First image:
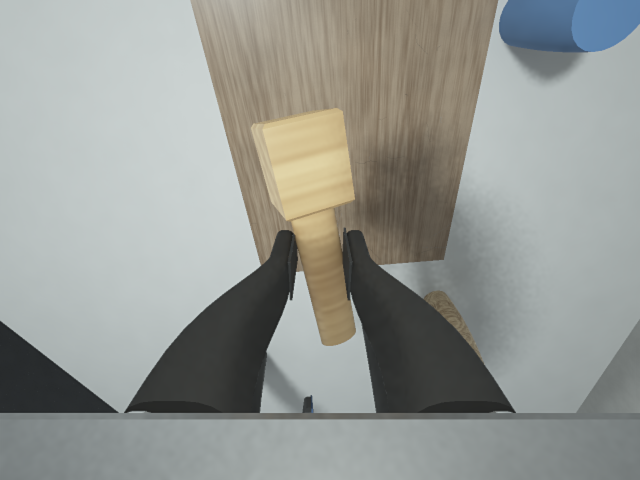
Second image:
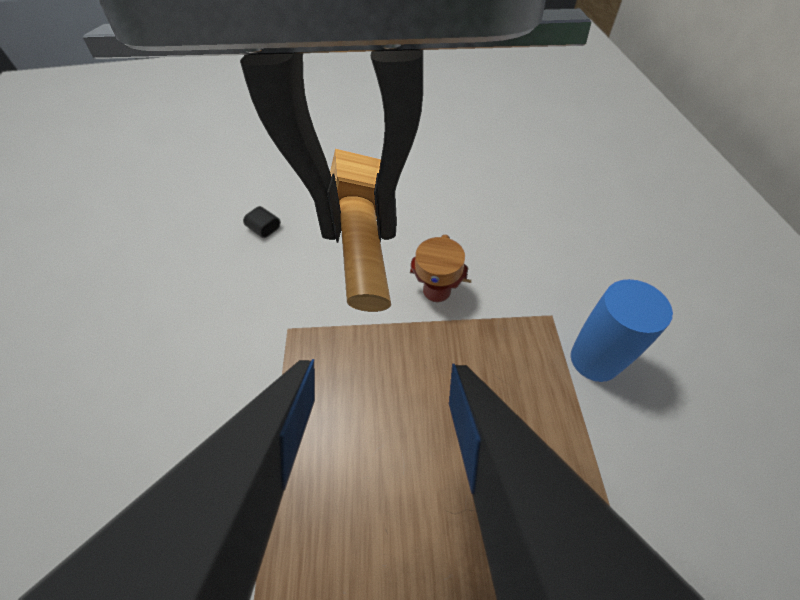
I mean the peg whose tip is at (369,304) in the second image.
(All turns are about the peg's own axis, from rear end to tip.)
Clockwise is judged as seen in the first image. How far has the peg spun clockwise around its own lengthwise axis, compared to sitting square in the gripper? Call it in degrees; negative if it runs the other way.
-21
